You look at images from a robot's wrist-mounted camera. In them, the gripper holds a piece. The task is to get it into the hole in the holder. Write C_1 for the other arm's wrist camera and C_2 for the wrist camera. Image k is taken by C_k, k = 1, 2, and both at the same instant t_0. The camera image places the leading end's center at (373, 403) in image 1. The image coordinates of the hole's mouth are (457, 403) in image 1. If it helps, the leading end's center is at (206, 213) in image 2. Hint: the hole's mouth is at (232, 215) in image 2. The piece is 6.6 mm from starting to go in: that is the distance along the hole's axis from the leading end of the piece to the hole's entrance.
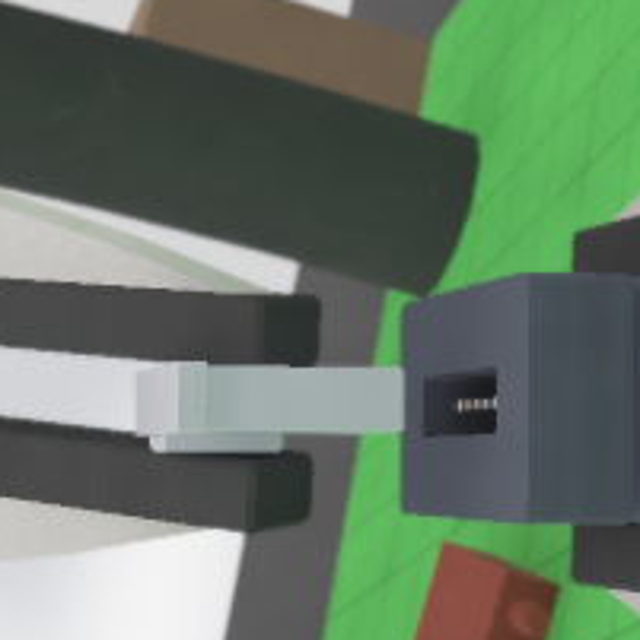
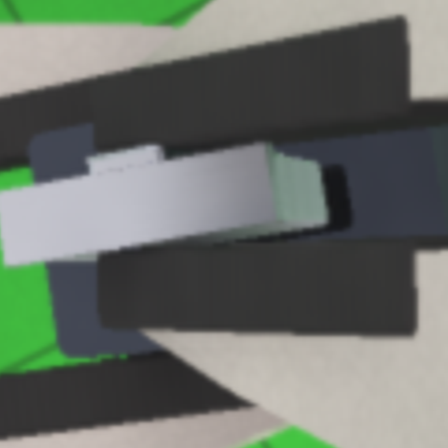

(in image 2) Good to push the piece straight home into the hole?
Yes. It's lined up and straight, so slide it straight in.
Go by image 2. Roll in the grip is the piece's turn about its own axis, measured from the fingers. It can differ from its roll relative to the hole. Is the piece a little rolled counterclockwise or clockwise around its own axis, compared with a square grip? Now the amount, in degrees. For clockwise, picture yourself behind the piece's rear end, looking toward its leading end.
counterclockwise, 7.7 degrees
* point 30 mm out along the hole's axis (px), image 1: (63, 400)
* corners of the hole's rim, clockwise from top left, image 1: (422, 376), (496, 366), (496, 433), (422, 437)
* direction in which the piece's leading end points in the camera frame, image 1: [0.98, 0.00, 0.19]
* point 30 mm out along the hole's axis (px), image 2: (95, 203)
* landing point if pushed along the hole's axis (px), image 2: (232, 215)
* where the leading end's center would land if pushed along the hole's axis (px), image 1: (457, 403)
